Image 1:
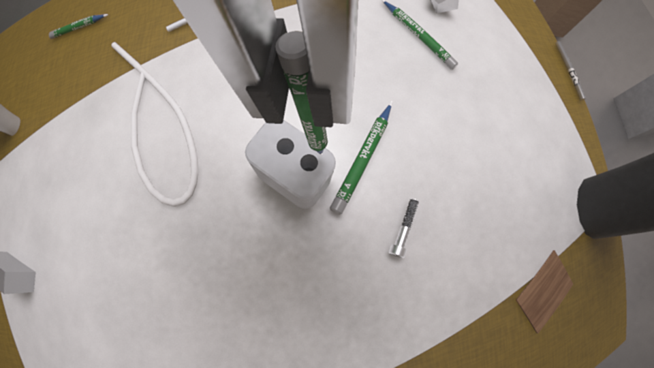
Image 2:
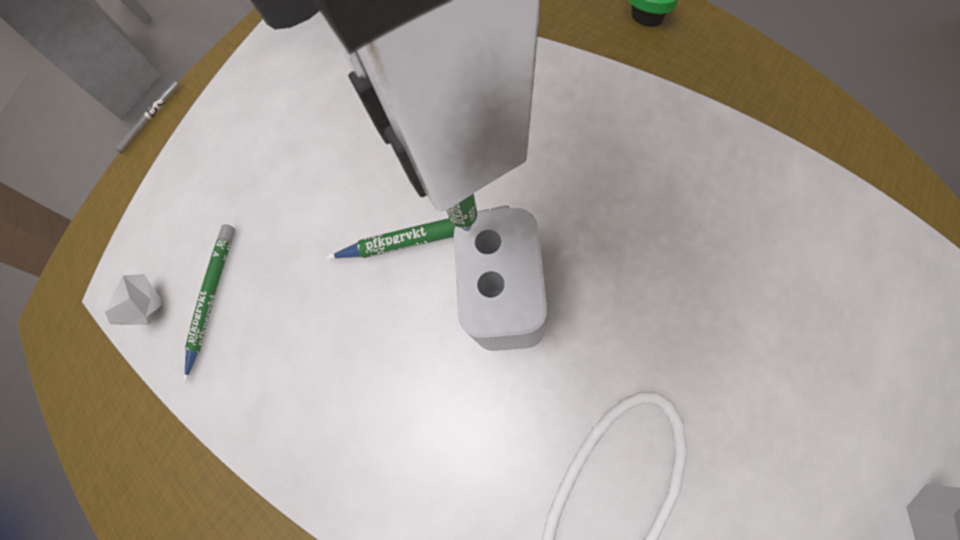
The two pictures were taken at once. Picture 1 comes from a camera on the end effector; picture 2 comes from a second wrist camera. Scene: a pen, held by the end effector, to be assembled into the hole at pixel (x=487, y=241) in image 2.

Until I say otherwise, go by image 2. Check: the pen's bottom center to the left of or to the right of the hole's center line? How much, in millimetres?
Left, 6.0 mm
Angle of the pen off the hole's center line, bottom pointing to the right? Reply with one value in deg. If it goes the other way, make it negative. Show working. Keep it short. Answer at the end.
Bottom at (467,231)
20 mm back along its center line: (463,215)
If it were straight, that would be at (459,210)
The difference has a component of 2.4 px to the right
At about 2.81 px/mm, that's 2.4 / 2.81 = 0.9 mm
Its top leans asin(0.9 / 20) = 3° that way, so its bottom points to the left
=> -3
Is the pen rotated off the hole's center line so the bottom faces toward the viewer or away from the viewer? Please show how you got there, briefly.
If it were straight, the pen would be seen about 24° from end-on
It's seen about 18° from end-on
Its top leans 24 - 18 = 6° toward the viewer, so its bottom points away from the viewer
=> Away
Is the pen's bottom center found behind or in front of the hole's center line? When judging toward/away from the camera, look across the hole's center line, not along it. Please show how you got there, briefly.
Image 2: bottom at (467,231), hole at (487,241)
Image 1: bottom at (321,154), hole at (309,162)
Let g be the gap along the axis, d the offset away from image 2's camera, and s the offset to the right in image 2
s ≈ -6.0 mm
In image 2 it looks 6.4 mm out along the axis: 0.37 g + 0.93 d + 0.04 s = 6.4
In image 1 it looks 5.1 mm out along the axis: 0.28 g - 0.31 d - 0.91 s = 5.1
Solving: g = 4.6 mm, d = 5.3 mm
=> Behind
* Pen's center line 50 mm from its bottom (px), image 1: (312,119)
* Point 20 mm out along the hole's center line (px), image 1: (309,152)
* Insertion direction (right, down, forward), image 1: [-0.06, 0.21, 0.98]
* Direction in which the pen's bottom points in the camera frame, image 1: [0.06, 0.21, 0.98]
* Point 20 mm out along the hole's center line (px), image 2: (481,222)
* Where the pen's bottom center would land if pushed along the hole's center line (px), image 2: (469,235)
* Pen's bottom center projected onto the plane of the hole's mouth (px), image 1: (320,156)
